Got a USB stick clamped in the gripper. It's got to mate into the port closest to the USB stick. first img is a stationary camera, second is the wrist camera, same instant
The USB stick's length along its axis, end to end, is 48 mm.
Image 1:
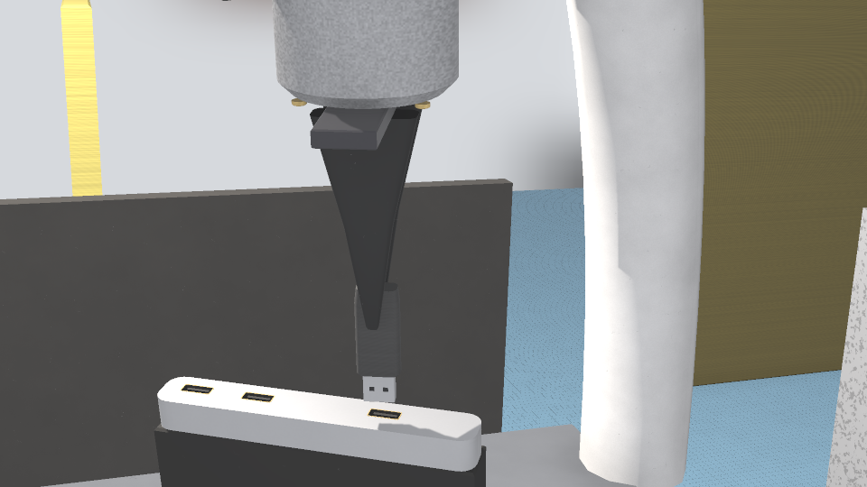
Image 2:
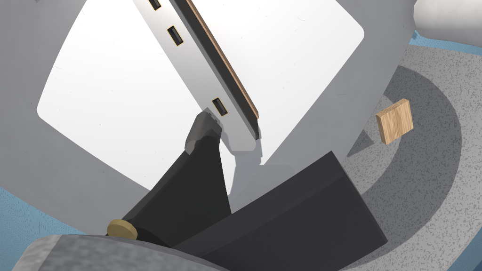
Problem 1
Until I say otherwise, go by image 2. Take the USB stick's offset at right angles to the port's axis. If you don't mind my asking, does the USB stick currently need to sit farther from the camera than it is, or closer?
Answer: closer
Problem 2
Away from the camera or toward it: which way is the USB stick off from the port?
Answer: away
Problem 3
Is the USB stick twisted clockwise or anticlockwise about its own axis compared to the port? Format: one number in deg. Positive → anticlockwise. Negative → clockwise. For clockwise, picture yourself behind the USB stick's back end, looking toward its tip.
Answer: +9.3
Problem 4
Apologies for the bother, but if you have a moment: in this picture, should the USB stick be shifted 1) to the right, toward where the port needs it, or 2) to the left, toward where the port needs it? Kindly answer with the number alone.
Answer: 1
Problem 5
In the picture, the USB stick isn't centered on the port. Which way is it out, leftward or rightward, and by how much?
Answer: Leftward, 3.4 mm
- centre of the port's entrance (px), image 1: x=384, y=414
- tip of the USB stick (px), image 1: x=379, y=399
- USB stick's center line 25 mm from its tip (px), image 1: x=378, y=341
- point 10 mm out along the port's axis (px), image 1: x=383, y=392
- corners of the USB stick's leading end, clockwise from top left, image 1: x=365, y=395, x=396, y=396, x=394, y=403, x=363, y=401
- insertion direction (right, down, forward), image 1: [0.01, 0.92, 0.40]
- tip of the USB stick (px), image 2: x=211, y=116
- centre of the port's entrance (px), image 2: x=220, y=106
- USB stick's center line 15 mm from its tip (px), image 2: x=208, y=125
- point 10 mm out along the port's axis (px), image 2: x=218, y=112
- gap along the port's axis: 9.9 mm
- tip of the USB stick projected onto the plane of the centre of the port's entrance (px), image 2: x=213, y=110
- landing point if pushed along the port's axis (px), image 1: x=380, y=421
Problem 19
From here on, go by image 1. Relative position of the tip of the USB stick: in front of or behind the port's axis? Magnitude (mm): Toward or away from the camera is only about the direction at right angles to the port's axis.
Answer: in front, 4.9 mm
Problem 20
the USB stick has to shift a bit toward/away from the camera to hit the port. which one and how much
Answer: away, 4.9 mm
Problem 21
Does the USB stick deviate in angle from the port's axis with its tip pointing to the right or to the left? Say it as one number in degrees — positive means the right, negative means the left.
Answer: -0.5
